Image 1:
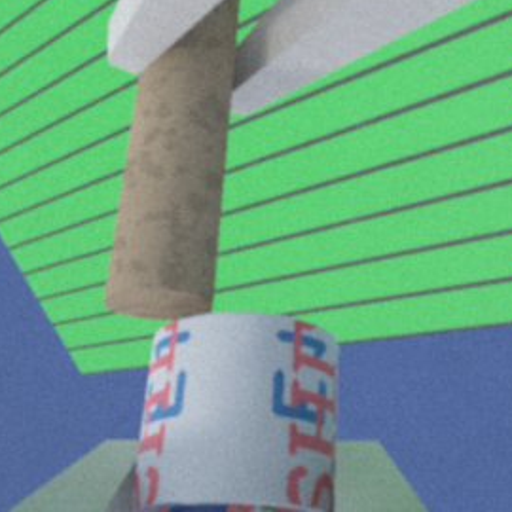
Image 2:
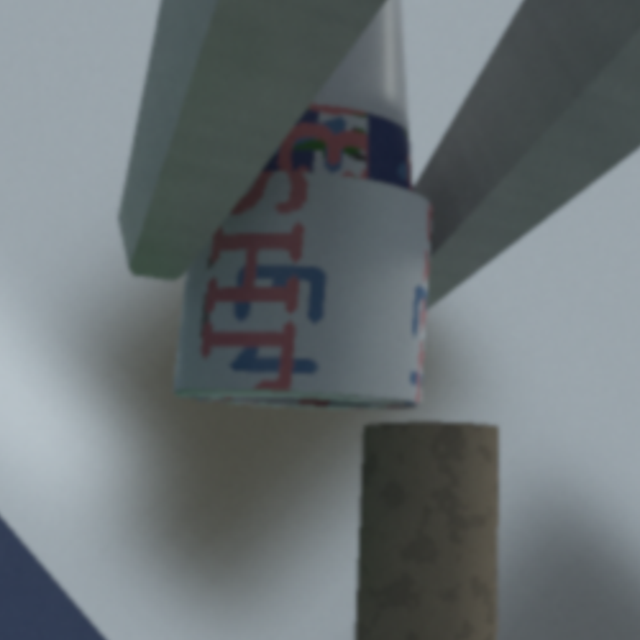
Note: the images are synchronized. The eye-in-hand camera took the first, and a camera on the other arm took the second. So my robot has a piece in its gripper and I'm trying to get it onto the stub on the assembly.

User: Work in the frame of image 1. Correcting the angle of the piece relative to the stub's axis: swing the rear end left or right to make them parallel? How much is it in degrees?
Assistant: right, 1°
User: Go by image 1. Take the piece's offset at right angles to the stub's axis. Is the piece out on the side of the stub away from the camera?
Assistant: Yes
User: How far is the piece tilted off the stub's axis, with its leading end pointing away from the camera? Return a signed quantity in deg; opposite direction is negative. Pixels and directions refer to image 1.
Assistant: 3
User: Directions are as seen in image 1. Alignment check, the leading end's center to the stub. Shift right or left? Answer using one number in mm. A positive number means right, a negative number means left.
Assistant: -10.9
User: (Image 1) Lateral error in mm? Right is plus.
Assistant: 10.9 mm
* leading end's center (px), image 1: (247, 341)
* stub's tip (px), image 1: (158, 305)
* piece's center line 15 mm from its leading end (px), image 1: (236, 475)
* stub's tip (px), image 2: (431, 427)
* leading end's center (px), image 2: (298, 401)
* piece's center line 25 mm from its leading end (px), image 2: (320, 143)
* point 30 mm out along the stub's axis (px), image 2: (439, 122)
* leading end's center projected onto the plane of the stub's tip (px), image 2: (297, 426)
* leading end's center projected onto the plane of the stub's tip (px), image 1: (248, 323)
